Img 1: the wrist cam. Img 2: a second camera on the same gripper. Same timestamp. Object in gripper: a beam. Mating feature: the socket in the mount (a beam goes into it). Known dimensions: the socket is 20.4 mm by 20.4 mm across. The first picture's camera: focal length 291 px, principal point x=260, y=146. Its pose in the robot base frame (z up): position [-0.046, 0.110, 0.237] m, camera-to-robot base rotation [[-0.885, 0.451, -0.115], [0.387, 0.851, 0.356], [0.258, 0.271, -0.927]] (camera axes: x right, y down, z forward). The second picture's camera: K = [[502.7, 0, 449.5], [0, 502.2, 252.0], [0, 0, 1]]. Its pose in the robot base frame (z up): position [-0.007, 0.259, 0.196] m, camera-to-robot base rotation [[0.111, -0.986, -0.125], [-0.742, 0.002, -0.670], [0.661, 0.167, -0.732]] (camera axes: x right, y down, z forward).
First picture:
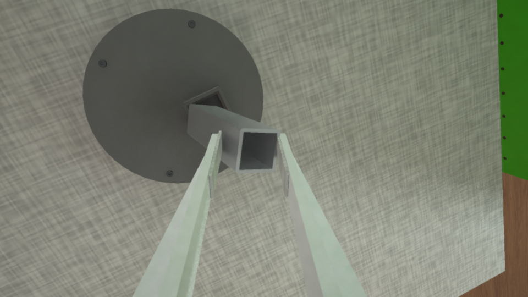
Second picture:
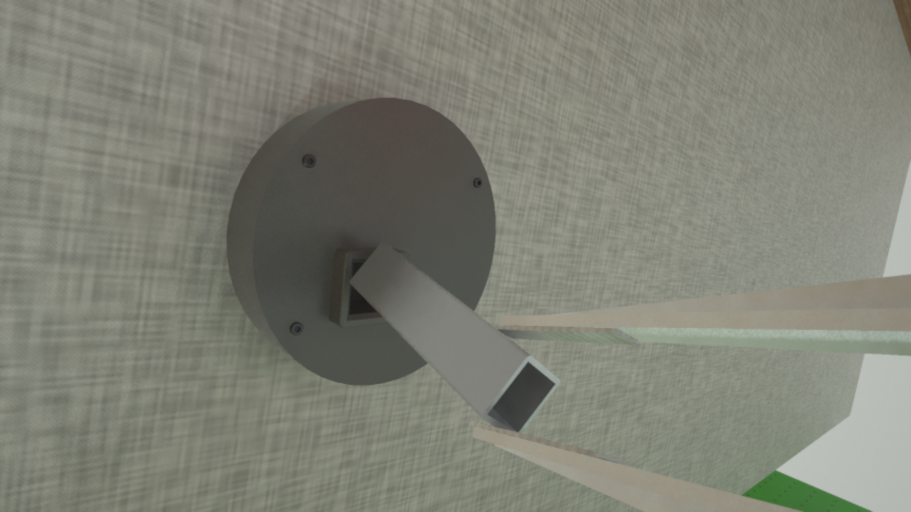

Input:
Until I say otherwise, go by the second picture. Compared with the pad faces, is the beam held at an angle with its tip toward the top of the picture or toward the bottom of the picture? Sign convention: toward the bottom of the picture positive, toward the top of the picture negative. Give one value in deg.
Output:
-26

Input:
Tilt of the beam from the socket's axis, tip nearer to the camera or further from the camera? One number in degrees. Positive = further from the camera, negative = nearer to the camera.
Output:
1

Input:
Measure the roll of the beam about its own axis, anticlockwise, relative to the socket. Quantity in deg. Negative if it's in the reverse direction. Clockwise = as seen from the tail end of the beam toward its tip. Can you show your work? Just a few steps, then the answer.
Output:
Across its tip, its midline runs from x=366, y=294 to x=399, y=254
Matched to the socket, that would run from x=377, y=298 to x=388, y=250
So it's rolled about 32° clockwise
Answer: -32

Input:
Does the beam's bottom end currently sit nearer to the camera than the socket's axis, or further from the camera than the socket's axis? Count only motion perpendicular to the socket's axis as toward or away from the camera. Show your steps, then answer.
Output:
Tip at x=382, y=274, socket at x=376, y=288
Gap along the axis ≈ 4.4 mm
Pushed straight in, it lands at x=376, y=272
Its miss has a component of 5.5 px nearer to the camera
Scale that way ≈ 2.09 px/mm
Offset = 5.5 / 2.09 = 2.6 mm
Answer: nearer

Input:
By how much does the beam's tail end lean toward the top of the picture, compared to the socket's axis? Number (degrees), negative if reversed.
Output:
-13

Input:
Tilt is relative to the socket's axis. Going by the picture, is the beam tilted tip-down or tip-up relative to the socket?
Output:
tip-up

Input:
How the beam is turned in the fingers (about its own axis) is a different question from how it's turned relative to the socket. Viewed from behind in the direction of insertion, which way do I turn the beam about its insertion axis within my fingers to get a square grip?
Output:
Anticlockwise

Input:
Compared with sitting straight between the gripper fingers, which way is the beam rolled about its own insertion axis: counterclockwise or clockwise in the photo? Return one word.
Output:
clockwise

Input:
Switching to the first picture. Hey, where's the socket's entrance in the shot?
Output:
x=210, y=113

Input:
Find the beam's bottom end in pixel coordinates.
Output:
x=202, y=119

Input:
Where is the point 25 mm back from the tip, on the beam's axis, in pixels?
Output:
x=215, y=126

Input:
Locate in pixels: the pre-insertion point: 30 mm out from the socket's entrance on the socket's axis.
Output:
x=215, y=122

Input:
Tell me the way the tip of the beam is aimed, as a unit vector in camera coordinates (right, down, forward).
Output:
[-0.47, -0.25, 0.85]

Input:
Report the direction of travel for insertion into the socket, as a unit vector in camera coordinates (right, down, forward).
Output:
[-0.26, -0.27, 0.93]

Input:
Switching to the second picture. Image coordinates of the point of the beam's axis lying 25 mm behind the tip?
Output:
x=415, y=303

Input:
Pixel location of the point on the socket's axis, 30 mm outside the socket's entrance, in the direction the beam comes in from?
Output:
x=423, y=307

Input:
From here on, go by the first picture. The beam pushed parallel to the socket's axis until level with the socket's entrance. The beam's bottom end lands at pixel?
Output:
x=202, y=118
